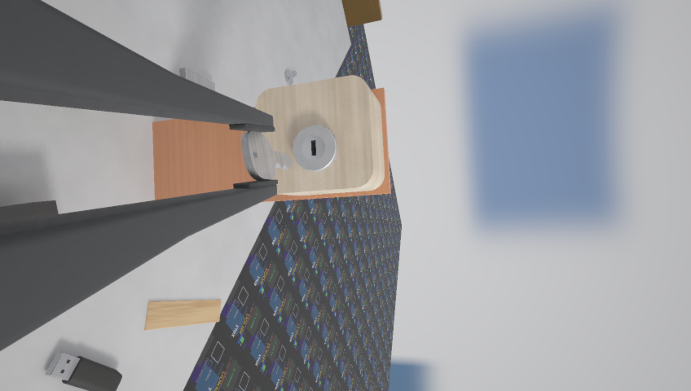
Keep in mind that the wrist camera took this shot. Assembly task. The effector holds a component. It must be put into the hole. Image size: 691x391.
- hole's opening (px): x=313, y=147
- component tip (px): x=289, y=163
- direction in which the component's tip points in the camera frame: [0.25, 0.00, 0.97]
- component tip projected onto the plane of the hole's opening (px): x=302, y=166
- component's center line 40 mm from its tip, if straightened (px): x=247, y=151
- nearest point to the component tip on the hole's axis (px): x=301, y=142

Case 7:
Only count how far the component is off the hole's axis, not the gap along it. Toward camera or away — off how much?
2.8 mm away from the camera.

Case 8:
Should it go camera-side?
Yes.

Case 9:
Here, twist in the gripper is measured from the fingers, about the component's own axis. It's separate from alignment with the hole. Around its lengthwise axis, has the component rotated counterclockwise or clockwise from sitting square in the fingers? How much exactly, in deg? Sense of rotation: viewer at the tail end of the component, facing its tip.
counterclockwise, 12 degrees

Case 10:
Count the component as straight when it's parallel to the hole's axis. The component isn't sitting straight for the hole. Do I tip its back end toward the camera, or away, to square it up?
Away

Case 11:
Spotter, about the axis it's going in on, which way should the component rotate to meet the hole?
Clockwise

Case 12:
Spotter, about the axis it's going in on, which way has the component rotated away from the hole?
Counterclockwise
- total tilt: 2 degrees
